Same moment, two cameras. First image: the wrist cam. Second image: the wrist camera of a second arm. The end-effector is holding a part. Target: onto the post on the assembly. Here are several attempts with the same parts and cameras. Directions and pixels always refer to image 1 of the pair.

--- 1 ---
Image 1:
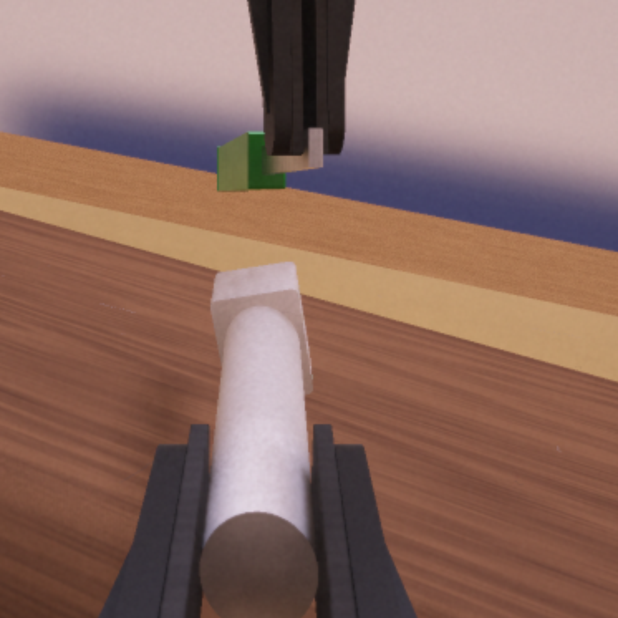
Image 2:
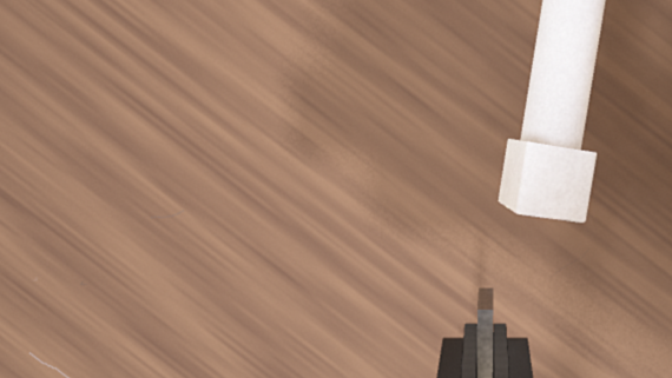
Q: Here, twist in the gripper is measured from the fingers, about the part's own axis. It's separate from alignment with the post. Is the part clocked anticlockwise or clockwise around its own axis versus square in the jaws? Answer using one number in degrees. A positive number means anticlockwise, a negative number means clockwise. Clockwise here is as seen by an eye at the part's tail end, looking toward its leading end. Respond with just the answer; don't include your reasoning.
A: 10
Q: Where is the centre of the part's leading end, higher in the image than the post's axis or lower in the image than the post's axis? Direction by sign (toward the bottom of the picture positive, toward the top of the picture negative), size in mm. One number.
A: 29.5
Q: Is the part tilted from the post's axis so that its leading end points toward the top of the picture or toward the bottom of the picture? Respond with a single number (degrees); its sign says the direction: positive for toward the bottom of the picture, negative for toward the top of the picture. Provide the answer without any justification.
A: -15
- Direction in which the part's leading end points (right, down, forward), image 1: [-0.05, -0.27, 0.96]

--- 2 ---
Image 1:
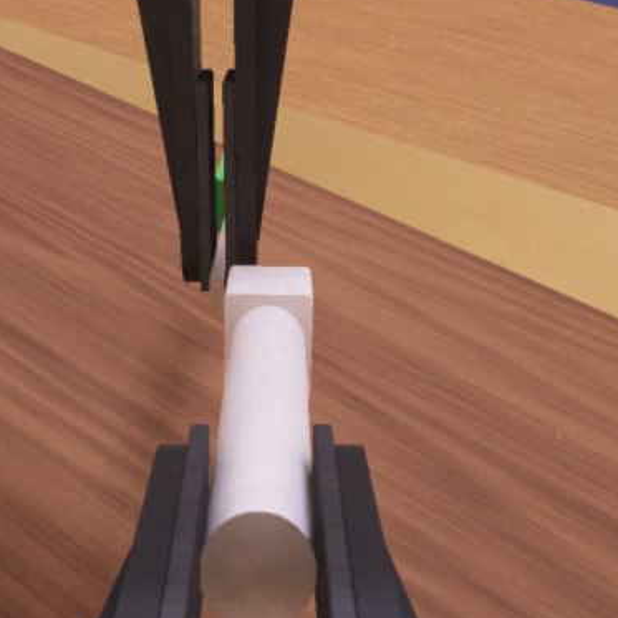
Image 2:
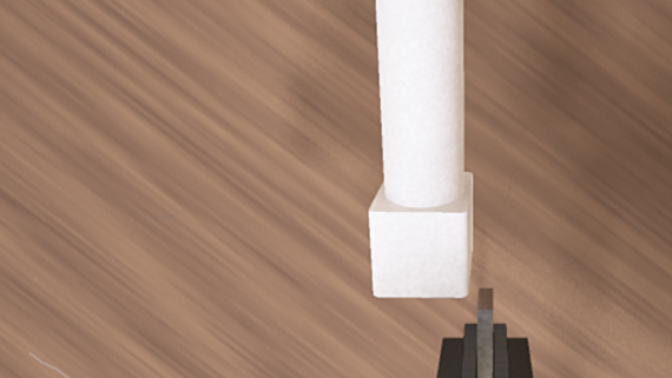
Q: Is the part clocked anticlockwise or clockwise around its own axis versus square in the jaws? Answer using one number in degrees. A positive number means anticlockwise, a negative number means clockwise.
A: 0
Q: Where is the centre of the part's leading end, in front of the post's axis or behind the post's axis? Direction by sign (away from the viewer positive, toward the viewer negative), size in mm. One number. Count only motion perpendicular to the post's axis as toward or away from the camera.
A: 0.9
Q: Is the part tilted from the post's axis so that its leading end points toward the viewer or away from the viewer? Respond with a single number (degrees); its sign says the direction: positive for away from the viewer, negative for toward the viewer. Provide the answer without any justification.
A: 0
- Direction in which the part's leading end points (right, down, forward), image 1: [-0.03, -0.26, 0.96]

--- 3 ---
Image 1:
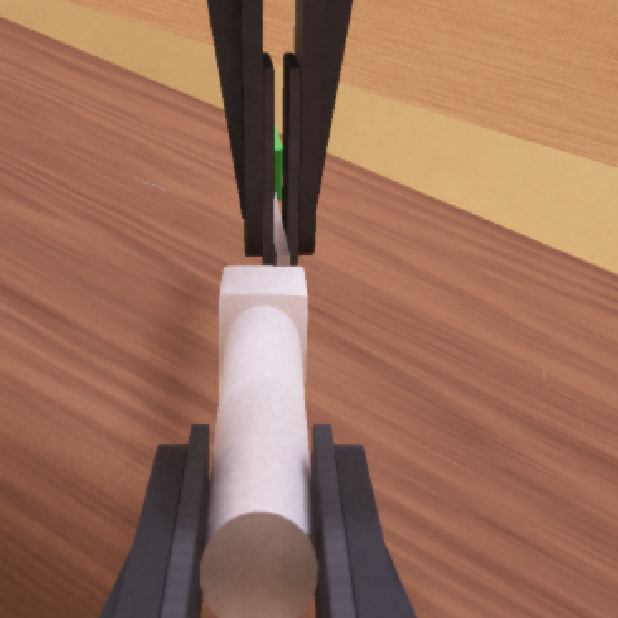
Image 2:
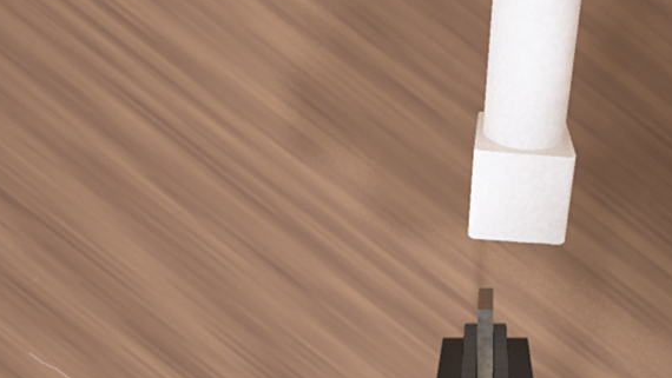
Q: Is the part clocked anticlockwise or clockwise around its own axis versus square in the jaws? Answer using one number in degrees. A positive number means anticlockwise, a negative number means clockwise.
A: 0
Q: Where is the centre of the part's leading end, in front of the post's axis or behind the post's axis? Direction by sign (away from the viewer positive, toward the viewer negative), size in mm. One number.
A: 1.5
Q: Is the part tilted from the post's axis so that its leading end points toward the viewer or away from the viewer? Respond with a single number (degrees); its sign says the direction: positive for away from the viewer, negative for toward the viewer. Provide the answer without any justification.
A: 4
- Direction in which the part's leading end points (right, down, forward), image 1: [-0.05, -0.27, 0.96]

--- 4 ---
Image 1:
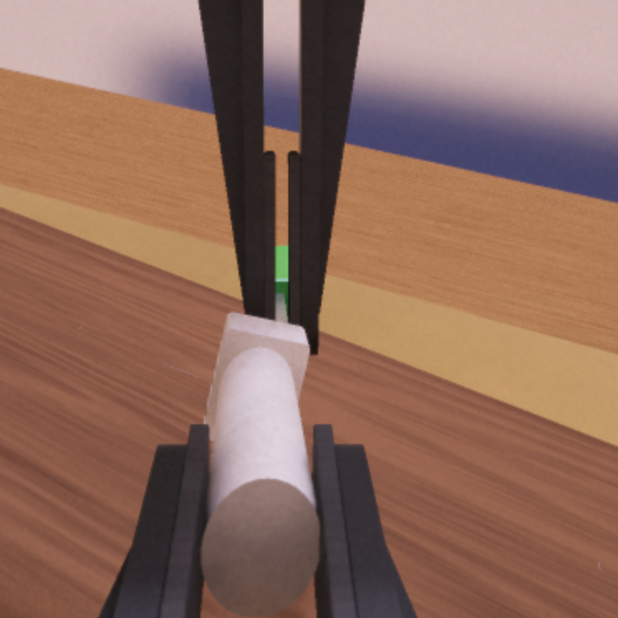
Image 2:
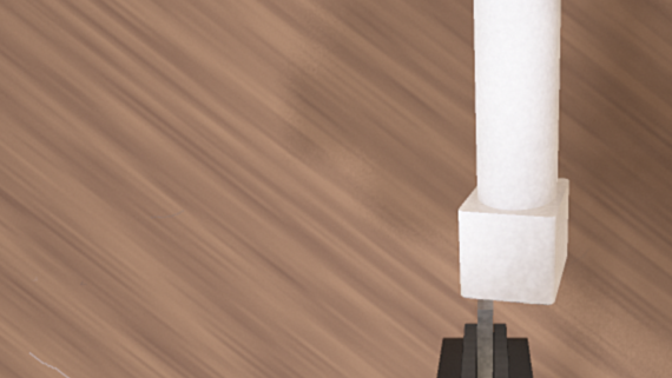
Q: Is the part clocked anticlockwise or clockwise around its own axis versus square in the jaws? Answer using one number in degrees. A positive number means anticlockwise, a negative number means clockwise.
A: -12
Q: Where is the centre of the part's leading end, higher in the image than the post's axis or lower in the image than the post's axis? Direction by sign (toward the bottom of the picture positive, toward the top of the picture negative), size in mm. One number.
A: 0.2
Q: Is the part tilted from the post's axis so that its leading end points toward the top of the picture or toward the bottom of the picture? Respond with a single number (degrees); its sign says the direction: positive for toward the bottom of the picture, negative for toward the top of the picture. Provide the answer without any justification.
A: -2
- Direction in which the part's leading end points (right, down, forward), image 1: [-0.07, -0.08, 0.99]

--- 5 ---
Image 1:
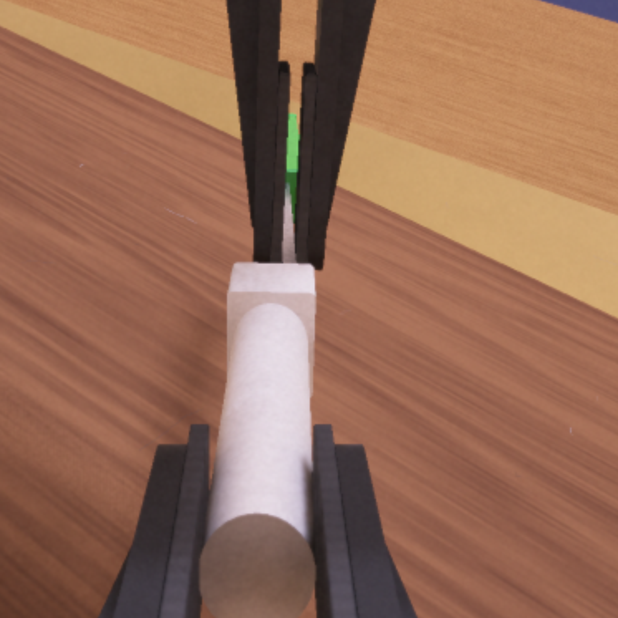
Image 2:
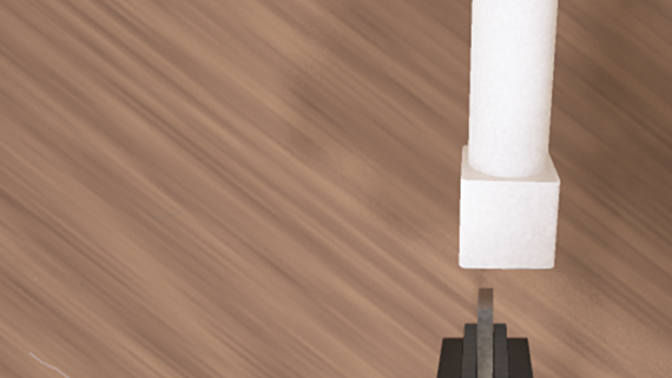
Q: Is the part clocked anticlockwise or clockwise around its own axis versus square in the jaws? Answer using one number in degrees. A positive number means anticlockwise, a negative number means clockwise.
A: 0
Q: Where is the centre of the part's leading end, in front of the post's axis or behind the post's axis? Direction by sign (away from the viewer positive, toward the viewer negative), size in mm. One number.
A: 2.2
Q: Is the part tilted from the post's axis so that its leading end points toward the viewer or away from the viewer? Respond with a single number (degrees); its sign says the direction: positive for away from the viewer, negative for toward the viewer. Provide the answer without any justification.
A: 0
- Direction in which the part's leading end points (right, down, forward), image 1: [-0.02, -0.28, 0.96]
